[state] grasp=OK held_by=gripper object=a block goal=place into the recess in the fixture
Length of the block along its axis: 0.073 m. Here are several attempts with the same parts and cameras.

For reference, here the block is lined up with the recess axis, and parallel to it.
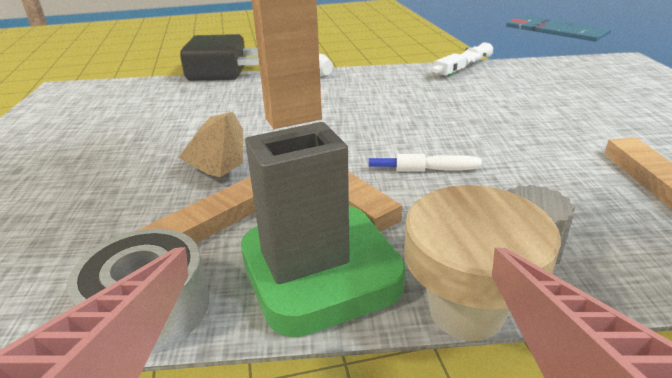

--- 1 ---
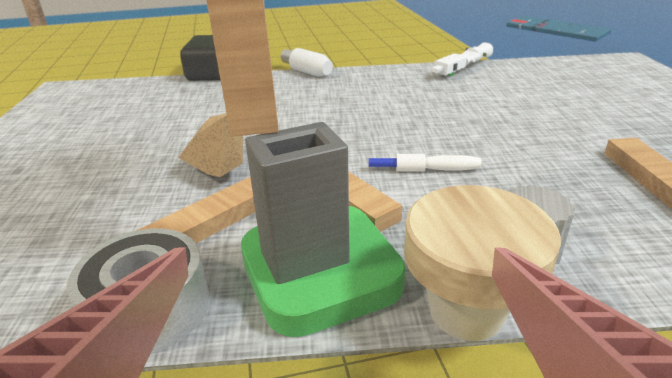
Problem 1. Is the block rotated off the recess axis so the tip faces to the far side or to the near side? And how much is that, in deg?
near side, 1.0 degrees

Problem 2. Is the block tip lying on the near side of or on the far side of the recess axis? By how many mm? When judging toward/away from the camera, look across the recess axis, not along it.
far side, 10.2 mm

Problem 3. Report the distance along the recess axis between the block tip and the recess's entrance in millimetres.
0.3 mm

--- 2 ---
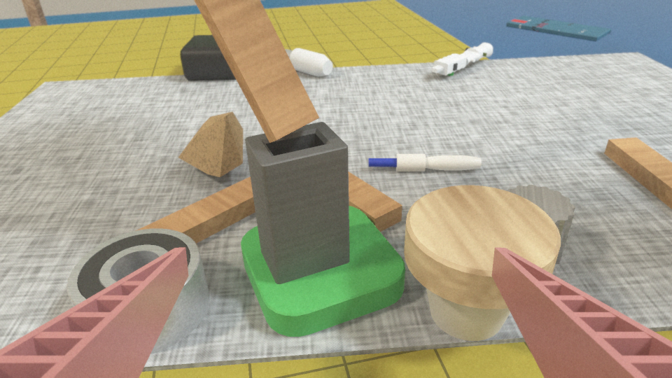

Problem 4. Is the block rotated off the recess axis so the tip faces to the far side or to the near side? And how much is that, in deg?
near side, 23.7 degrees

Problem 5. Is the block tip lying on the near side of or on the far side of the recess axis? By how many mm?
0.0 mm

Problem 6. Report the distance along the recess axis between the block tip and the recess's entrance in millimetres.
3.5 mm

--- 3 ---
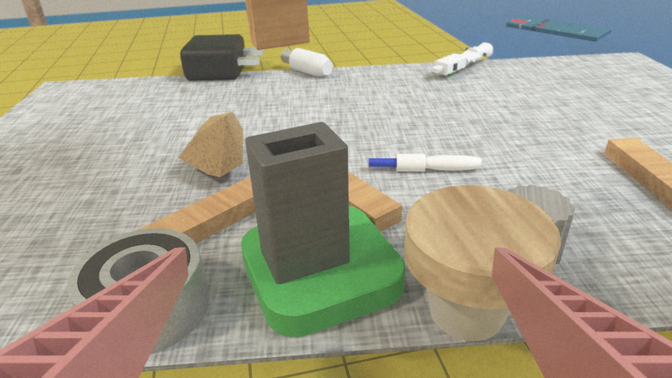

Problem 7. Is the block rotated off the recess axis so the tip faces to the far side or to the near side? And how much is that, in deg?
near side, 0.2 degrees

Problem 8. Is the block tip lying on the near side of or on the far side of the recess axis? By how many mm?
far side, 5.2 mm

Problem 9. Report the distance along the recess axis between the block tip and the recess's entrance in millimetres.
27.3 mm

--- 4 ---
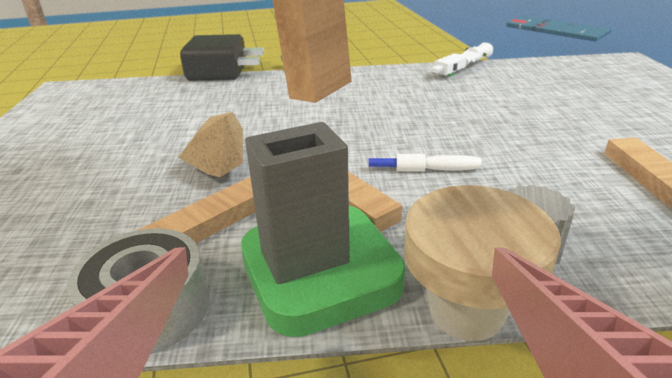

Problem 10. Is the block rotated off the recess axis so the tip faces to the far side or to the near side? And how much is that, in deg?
near side, 1.4 degrees

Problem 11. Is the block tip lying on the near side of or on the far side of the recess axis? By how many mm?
near side, 17.9 mm

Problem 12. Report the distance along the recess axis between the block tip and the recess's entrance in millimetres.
22.1 mm

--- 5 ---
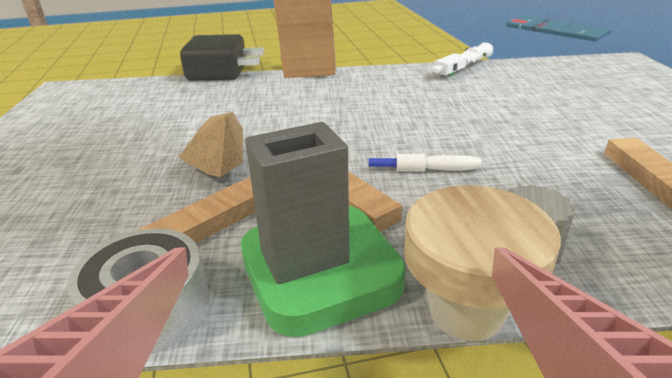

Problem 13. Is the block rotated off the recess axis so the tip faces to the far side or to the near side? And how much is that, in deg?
near side, 1.7 degrees

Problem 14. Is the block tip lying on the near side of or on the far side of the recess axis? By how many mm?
far side, 6.9 mm

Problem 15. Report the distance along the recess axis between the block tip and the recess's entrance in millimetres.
18.0 mm

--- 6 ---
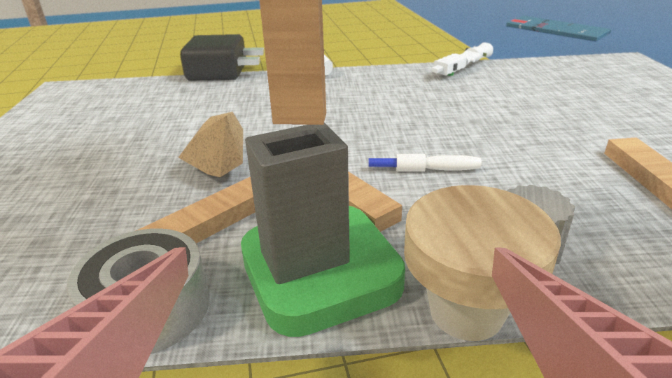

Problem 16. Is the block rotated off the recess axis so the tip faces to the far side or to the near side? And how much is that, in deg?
0.0 degrees

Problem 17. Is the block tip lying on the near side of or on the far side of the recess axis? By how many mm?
far side, 0.1 mm

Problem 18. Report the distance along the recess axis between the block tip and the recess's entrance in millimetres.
7.0 mm

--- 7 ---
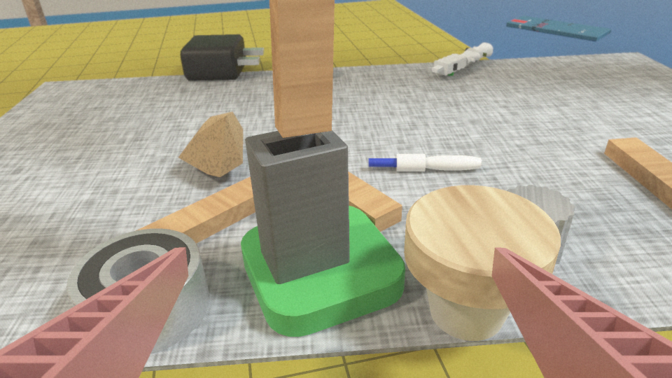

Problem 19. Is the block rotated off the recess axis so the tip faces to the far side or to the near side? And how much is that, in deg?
near side, 0.9 degrees

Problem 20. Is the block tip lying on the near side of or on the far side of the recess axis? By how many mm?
near side, 2.0 mm

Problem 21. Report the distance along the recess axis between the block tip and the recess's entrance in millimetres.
4.8 mm
